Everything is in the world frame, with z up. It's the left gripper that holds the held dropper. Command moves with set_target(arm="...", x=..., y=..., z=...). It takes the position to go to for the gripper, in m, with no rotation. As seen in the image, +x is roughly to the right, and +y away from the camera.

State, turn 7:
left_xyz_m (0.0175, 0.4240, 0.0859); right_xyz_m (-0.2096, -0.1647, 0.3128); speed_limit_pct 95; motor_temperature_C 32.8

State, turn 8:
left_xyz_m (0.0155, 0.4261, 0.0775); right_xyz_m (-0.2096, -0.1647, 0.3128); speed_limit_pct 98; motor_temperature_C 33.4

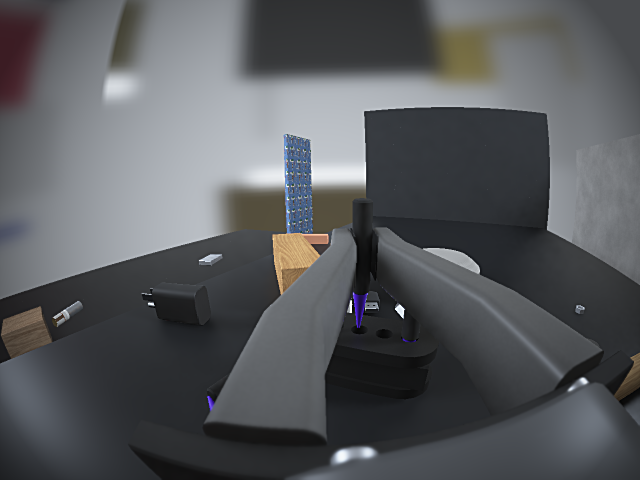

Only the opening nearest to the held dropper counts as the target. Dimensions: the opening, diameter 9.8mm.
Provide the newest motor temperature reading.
33.4 C

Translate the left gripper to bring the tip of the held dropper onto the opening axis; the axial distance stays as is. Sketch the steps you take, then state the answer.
Now at (0.0155, 0.4261, 0.0775)
Move by (0.0007, 0.0003, 0.0000)
x: 0.0155 + 0.0007 = 0.0162
y: 0.4261 + 0.0003 = 0.4264
z: 0.0775 + 0.0000 = 0.0775
Final answer: set_target(arm="left", x=0.0162, y=0.4264, z=0.0775)

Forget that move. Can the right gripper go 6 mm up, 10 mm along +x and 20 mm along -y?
set_target(arm="right", x=-0.1996, y=-0.1847, z=0.3188)
